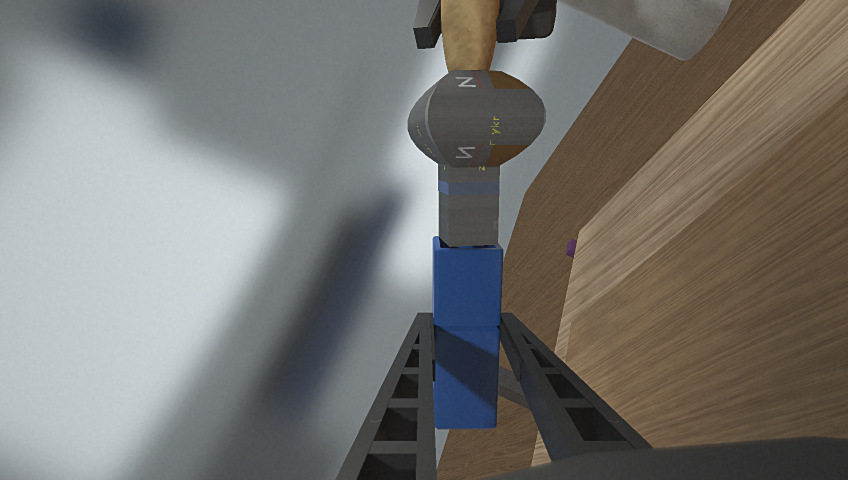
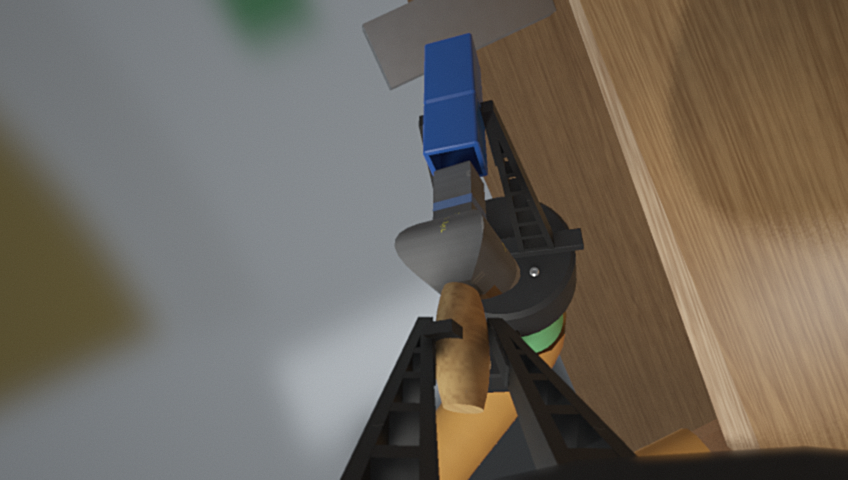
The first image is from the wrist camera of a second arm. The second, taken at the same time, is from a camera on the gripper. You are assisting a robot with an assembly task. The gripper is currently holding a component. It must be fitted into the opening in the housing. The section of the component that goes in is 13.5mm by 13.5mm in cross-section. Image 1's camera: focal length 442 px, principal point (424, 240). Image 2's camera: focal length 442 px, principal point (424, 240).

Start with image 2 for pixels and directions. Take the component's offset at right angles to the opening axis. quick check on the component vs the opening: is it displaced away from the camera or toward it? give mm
away from the camera, 4.8 mm
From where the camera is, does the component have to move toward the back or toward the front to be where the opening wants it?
front
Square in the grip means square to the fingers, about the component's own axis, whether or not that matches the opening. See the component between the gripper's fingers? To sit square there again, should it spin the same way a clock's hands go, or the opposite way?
It should spin the same way as a clock's hands, by 28°.
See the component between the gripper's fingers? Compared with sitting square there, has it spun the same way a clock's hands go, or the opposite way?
It has spun the opposite way to a clock's hands, by 28°.
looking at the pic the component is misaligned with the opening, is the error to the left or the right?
to the right
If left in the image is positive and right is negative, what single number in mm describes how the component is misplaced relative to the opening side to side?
-0.8 mm
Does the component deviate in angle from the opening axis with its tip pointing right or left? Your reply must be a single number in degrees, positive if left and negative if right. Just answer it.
-1
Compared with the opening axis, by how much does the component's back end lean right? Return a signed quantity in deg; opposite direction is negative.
-1
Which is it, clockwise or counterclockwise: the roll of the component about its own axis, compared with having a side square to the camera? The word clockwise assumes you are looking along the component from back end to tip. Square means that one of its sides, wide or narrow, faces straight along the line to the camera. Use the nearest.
Counterclockwise
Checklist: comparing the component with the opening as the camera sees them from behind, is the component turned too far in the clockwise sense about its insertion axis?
No
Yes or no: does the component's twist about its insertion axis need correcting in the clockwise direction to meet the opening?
Yes
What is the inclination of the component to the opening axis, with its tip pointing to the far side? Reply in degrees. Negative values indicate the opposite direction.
1
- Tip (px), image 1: (466, 241)
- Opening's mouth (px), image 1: (466, 242)
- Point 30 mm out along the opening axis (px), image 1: (468, 136)
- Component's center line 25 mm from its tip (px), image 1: (467, 149)
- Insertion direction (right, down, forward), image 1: [0.00, 0.98, 0.21]
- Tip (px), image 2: (459, 176)
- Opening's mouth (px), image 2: (456, 165)
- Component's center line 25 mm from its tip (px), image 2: (460, 238)
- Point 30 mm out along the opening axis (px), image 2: (458, 241)
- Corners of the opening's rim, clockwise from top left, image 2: (428, 155), (473, 146), (482, 174), (440, 181)
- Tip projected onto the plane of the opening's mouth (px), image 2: (459, 173)
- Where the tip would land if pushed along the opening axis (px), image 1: (466, 245)
